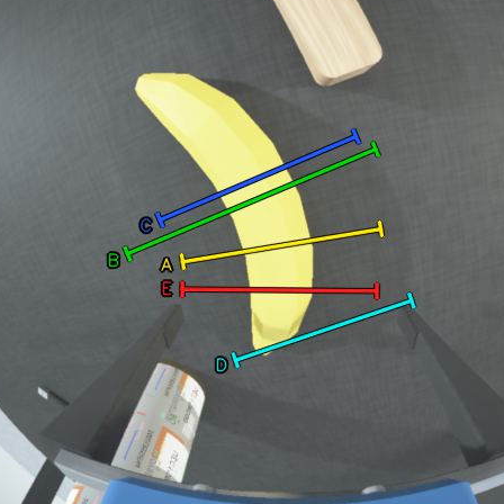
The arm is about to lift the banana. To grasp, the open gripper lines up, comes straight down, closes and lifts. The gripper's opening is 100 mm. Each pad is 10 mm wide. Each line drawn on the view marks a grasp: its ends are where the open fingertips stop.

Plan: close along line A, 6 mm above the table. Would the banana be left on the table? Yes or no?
No
